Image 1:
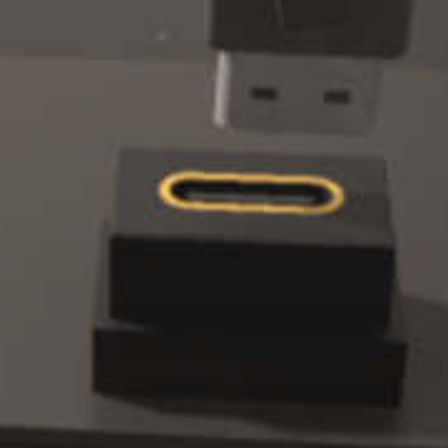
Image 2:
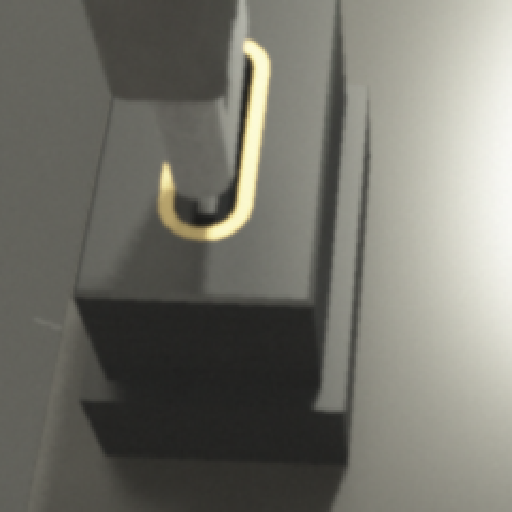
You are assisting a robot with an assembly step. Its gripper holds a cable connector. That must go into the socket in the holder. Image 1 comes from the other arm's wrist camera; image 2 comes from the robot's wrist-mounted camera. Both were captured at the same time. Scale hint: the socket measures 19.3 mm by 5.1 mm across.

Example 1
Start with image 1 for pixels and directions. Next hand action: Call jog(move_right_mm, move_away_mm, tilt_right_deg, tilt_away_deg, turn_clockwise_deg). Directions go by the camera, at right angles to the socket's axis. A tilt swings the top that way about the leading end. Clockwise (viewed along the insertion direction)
jog(-4.7, -1.7, -2, 0, 1)
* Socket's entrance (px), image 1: (251, 192)
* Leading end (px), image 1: (295, 124)
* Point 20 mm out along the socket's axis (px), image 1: (257, 46)
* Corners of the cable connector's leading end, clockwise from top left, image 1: (216, 110), (373, 118), (376, 139), (216, 131)
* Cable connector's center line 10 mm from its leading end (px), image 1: (302, 50)
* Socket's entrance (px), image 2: (215, 133)
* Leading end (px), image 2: (211, 98)
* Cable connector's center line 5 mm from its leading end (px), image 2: (200, 46)
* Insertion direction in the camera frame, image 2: [-0.03, 0.44, 0.90]
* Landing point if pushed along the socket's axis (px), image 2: (226, 180)
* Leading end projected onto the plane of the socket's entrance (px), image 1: (291, 187)
